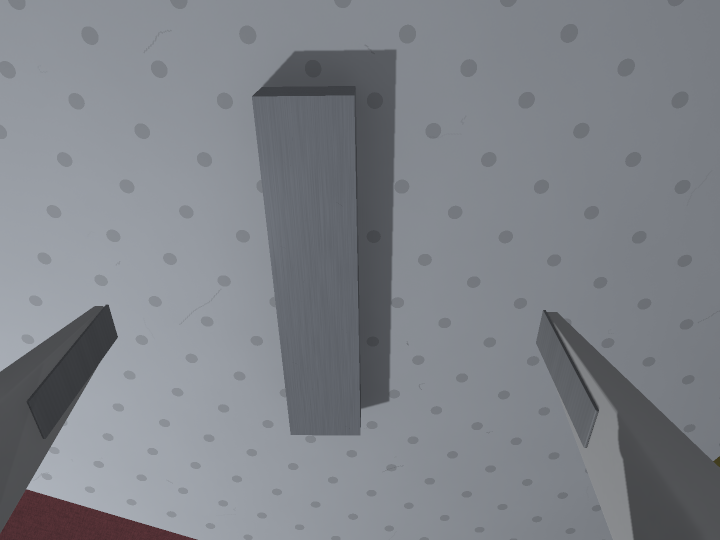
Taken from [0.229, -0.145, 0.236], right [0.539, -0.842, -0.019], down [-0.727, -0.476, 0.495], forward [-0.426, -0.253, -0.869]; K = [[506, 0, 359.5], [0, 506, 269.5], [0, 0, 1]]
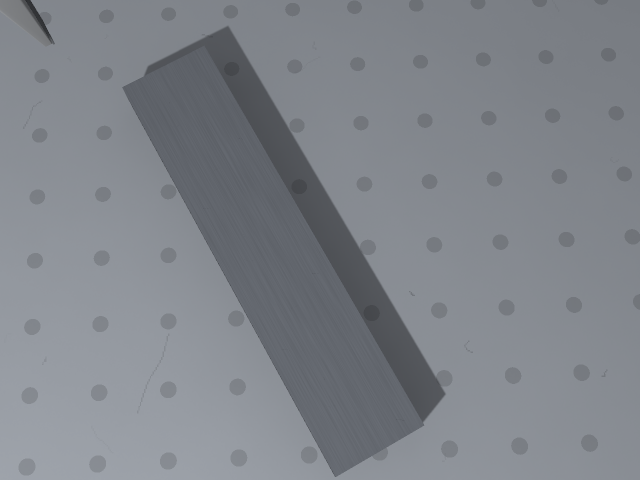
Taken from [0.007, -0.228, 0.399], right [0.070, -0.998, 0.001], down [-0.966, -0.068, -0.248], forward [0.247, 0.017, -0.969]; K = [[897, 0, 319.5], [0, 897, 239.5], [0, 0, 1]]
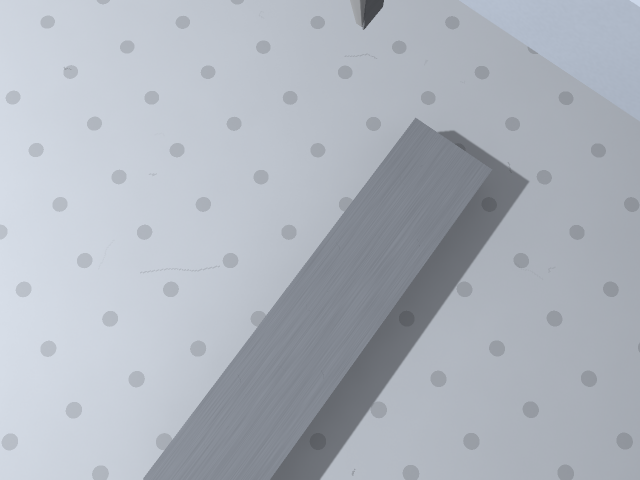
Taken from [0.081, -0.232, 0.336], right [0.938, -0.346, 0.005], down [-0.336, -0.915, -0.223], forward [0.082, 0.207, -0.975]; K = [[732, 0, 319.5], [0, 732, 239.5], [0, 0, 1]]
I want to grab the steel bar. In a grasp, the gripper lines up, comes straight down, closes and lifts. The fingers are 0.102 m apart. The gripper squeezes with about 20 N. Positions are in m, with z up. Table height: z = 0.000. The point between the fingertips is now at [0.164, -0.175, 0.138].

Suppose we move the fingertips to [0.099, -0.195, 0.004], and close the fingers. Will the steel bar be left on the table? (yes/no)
no
